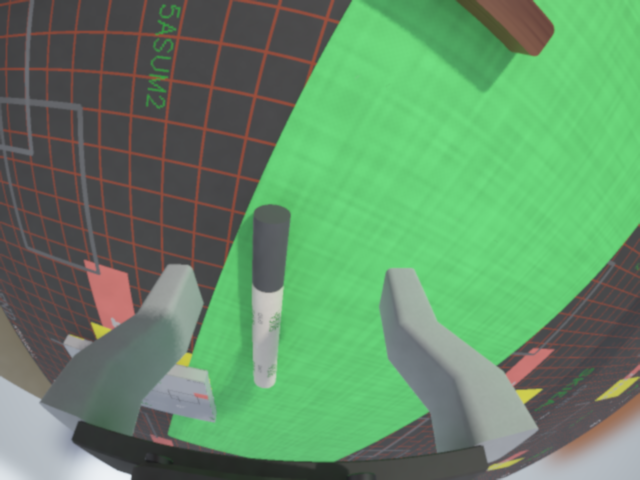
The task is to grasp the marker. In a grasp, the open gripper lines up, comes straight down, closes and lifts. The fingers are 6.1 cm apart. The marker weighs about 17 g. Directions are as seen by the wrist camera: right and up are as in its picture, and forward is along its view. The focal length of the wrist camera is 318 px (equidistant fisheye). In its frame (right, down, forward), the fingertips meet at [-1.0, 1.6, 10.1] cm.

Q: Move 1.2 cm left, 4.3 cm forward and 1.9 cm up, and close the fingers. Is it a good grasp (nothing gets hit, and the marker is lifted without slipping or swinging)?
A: Yes

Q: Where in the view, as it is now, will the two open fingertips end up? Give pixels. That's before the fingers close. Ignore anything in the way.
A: [207, 232] and [338, 233]

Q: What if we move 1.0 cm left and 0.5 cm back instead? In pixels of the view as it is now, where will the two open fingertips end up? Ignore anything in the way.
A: [164, 287] and [351, 293]

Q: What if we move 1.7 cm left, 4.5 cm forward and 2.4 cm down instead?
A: [202, 319] and [326, 324]
